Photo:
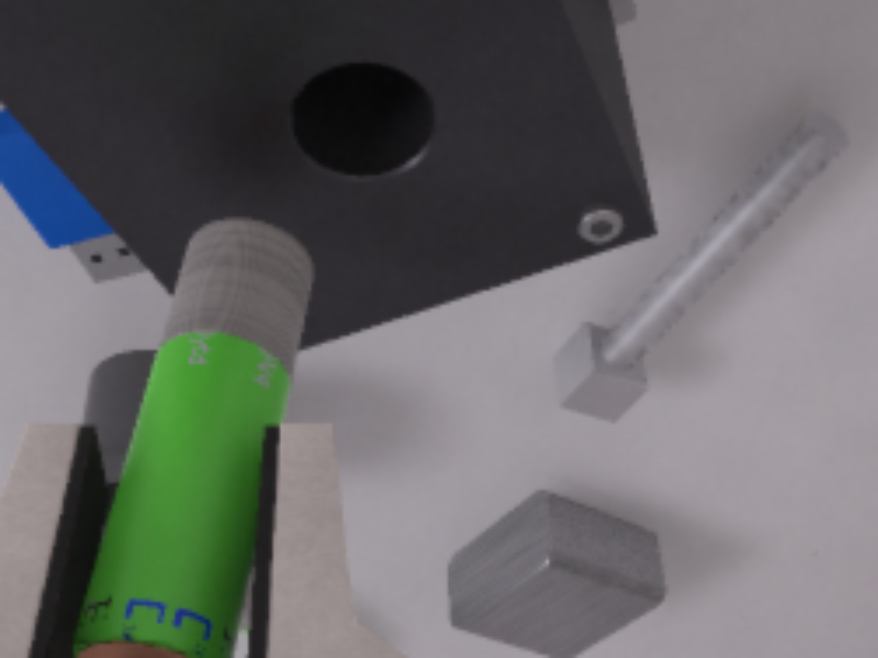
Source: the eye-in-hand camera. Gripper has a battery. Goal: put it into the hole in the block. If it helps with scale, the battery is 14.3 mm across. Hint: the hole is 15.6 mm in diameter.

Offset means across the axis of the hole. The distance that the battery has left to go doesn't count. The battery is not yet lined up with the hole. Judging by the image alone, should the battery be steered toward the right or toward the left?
Toward the right
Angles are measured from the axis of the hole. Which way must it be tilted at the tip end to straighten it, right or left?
left
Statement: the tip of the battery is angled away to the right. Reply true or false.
true
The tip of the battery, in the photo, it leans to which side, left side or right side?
right
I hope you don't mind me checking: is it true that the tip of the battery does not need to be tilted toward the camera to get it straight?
Yes
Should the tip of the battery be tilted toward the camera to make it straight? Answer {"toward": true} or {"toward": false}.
{"toward": false}
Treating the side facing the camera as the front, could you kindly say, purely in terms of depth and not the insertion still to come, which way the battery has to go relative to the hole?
Toward the front
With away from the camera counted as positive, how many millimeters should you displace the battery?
-12 mm
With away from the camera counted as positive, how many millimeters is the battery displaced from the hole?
12 mm
